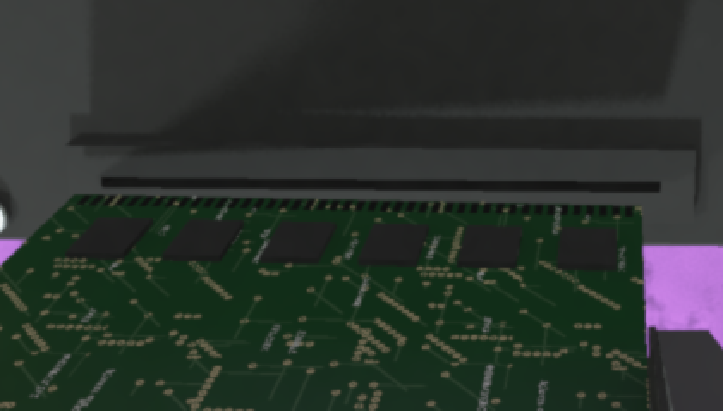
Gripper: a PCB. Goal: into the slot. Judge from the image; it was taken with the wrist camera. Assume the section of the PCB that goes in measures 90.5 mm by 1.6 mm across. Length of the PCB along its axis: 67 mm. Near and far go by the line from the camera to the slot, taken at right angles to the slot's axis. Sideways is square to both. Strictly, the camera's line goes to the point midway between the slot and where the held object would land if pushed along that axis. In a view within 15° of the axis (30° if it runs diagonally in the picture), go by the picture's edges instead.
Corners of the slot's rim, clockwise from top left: (112, 177), (648, 181), (648, 192), (113, 188)
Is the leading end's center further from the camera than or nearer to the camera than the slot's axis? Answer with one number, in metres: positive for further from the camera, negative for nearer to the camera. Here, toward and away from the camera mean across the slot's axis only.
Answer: 0.003
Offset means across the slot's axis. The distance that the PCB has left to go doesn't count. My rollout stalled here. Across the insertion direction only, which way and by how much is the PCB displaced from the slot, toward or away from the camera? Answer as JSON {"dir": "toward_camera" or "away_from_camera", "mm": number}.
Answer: {"dir": "away_from_camera", "mm": 3}
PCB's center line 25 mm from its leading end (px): (315, 284)
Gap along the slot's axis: 0.004 m
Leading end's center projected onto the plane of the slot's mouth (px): (360, 192)
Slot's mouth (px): (379, 184)
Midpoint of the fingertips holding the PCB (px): (264, 371)
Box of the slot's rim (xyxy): [112, 177, 648, 192]
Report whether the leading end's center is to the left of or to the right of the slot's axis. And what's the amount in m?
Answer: 0.002 m left
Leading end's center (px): (355, 203)
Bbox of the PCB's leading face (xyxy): [89, 193, 627, 214]
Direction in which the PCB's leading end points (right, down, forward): [0.05, -0.28, 0.96]
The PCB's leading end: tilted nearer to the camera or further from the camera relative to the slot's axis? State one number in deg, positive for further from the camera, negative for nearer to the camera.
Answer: -2
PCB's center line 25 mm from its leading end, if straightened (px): (319, 279)
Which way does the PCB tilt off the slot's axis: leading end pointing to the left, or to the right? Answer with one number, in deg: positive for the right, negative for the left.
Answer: 1
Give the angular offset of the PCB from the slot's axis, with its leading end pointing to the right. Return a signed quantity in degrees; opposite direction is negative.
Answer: 1
